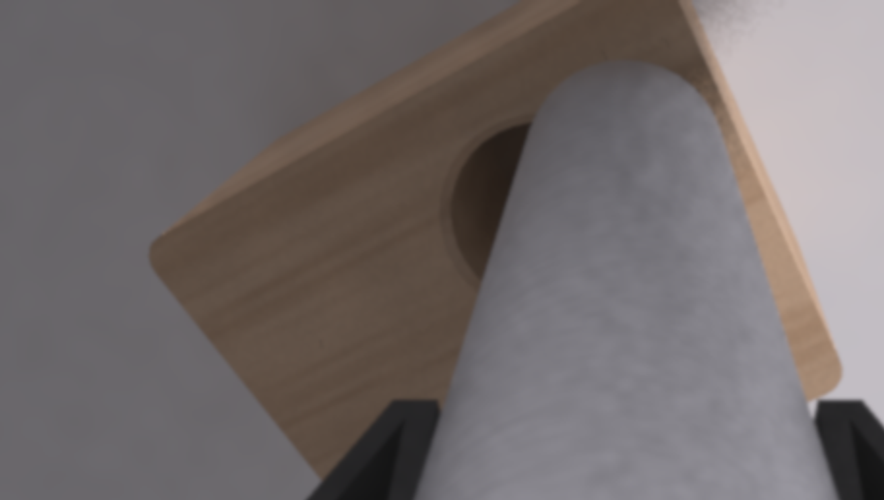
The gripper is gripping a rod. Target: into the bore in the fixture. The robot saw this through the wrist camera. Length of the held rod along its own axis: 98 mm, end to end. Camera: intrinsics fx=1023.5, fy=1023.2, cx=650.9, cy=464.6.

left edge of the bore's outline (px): (449, 203)
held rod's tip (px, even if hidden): (625, 160)
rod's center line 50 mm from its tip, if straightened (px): (611, 339)
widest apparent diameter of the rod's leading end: 164 px
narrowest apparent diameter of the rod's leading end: 162 px
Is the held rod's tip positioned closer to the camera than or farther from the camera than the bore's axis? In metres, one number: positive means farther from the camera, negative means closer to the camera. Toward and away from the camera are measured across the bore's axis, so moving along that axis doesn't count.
-0.0102
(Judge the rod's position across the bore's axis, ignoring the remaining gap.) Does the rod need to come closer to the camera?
No.
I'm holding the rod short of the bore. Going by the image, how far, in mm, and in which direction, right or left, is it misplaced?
8.0 mm, right
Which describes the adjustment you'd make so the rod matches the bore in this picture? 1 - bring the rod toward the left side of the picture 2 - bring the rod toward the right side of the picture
1
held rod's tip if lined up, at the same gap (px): (545, 228)
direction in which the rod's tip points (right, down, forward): [-0.02, -0.53, 0.85]
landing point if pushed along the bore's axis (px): (625, 156)
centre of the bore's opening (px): (546, 223)
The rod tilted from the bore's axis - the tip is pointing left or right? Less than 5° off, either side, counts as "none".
none
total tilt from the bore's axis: 1°
